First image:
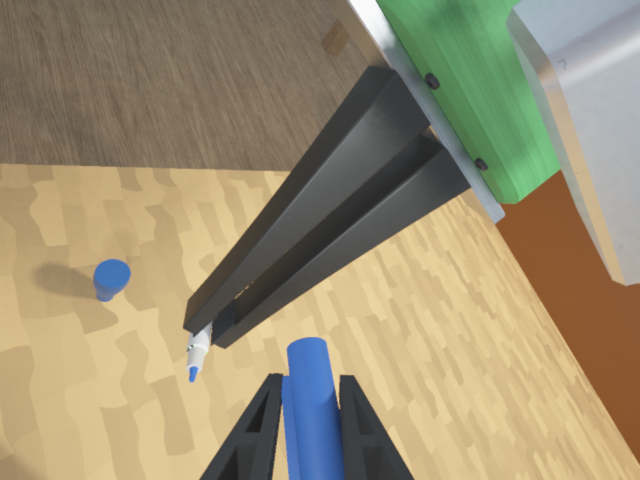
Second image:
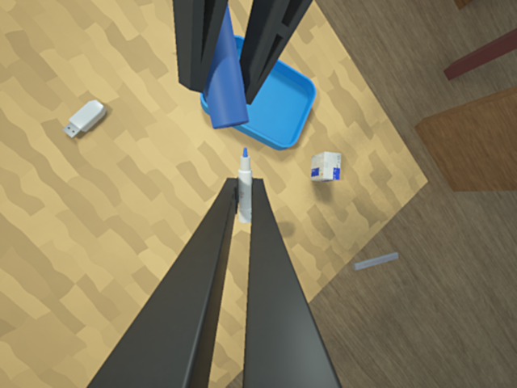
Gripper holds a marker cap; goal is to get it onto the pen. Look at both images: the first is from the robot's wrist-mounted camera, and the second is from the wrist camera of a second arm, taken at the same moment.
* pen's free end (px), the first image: (191, 380)
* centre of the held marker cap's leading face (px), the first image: (306, 345)
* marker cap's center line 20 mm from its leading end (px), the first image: (318, 425)
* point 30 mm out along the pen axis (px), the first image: (174, 475)
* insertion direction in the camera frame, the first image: [-0.15, -0.56, 0.82]
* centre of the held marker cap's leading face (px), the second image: (231, 125)
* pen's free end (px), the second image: (245, 147)
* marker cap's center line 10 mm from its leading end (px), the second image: (223, 90)
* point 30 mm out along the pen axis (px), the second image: (245, 87)
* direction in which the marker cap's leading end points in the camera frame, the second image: [0.18, 0.95, 0.25]
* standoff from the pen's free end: 17 mm
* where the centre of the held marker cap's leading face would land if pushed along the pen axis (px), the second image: (232, 180)
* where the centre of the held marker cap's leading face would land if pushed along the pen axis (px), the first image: (300, 301)
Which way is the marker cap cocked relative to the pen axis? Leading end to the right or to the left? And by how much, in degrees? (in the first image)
3.3° left
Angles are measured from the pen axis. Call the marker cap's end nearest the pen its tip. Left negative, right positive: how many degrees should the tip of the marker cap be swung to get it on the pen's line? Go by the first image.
3.3°
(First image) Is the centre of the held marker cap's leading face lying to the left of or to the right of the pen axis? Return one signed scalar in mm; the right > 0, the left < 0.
+35
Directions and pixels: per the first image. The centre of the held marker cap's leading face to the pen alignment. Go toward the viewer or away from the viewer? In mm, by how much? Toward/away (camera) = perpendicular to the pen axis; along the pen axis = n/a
40 mm away
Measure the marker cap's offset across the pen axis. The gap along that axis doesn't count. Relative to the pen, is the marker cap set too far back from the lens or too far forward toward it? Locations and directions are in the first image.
Too far forward toward the lens, 40 mm.
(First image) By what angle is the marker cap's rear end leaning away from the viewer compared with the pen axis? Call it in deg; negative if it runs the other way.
+14.3
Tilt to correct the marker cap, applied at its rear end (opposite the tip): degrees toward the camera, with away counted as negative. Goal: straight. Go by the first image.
14.3°
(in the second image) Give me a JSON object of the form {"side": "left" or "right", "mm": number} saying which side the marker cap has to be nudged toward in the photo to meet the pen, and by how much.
{"side": "right", "mm": 5}
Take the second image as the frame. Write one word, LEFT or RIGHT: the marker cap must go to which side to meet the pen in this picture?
RIGHT
